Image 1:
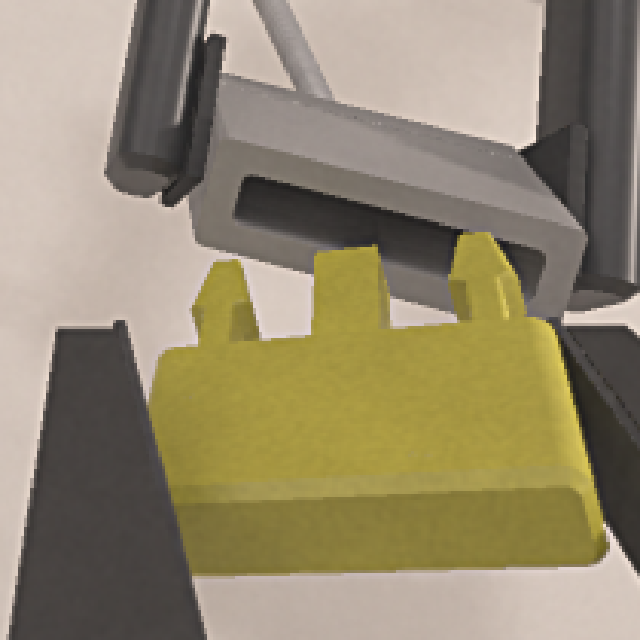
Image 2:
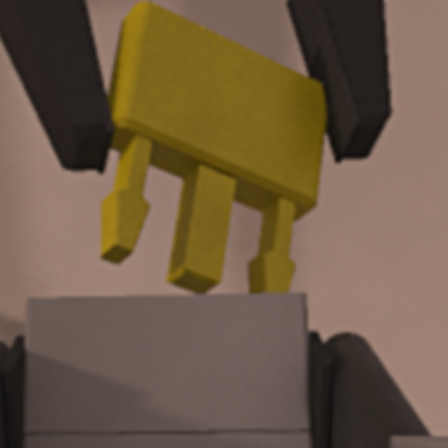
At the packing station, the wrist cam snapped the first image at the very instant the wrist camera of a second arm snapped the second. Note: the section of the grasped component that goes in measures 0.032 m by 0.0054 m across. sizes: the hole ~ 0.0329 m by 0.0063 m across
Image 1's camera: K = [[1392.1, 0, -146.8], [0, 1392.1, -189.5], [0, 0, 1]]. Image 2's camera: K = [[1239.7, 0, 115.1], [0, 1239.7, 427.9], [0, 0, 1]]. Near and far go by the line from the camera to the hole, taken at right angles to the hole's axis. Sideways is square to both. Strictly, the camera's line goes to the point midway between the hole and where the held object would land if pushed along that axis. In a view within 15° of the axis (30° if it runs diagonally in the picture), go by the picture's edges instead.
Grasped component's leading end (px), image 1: (351, 270)
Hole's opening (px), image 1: (386, 237)
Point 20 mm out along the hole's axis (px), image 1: (430, 325)
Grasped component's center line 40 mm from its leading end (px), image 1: (352, 514)
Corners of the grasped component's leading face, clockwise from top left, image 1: (211, 261), (489, 230), (502, 279), (223, 306)
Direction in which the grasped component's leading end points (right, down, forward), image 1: [0.33, -0.18, 0.93]
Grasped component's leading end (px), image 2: (193, 284)
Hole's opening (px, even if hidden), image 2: (165, 312)
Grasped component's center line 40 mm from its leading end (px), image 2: (226, 65)
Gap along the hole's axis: 5.3 mm
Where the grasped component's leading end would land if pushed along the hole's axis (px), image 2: (193, 318)
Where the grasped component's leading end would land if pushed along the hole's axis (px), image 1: (342, 249)
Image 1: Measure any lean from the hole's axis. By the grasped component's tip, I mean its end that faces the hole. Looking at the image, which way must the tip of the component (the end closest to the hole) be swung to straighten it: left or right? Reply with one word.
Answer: left
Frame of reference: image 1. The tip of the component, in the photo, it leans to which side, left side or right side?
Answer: right
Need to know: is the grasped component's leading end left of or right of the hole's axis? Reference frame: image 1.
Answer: Left
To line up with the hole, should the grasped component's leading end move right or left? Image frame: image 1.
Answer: Right
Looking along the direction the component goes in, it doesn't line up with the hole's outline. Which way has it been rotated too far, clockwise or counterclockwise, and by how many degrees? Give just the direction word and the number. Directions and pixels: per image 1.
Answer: counterclockwise 28.4
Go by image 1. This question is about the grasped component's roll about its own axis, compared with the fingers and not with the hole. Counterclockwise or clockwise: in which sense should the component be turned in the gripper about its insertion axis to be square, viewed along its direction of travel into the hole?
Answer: Clockwise
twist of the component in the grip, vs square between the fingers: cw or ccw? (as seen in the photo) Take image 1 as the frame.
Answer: ccw
